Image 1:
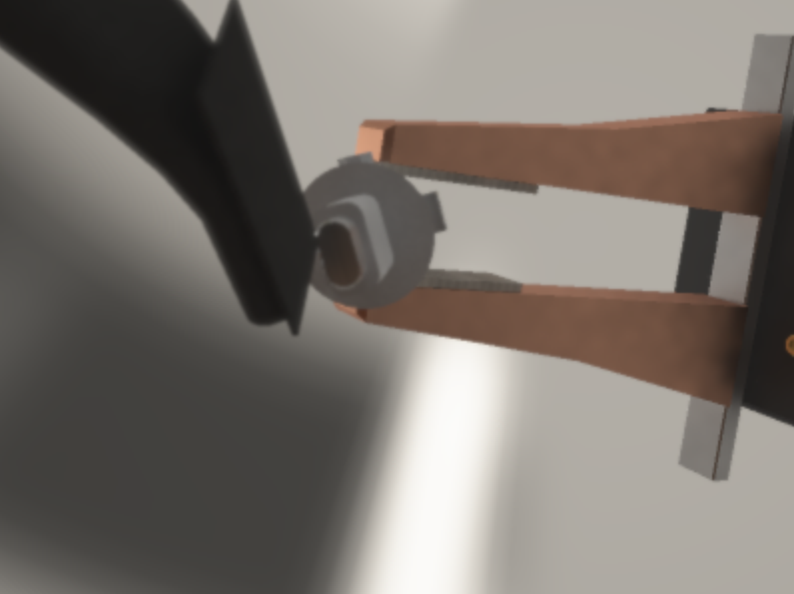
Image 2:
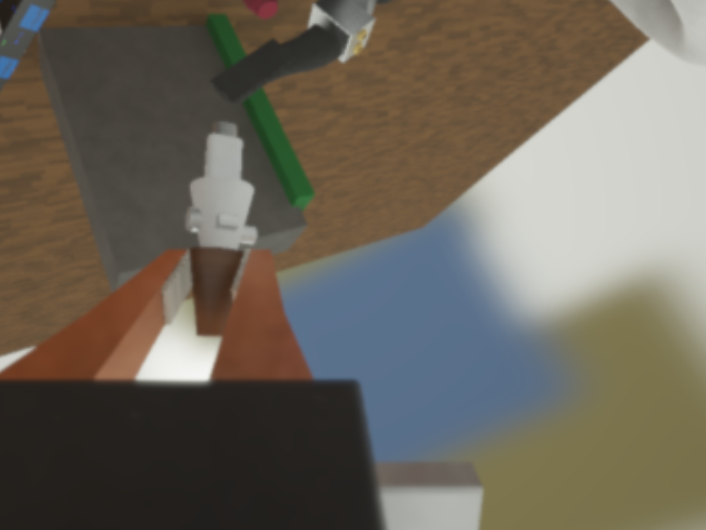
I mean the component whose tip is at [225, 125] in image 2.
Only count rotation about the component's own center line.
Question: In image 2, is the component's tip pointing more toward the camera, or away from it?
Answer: Away

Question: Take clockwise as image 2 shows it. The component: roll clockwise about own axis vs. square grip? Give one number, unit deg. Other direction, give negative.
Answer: 24

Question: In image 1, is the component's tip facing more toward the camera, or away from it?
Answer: Toward
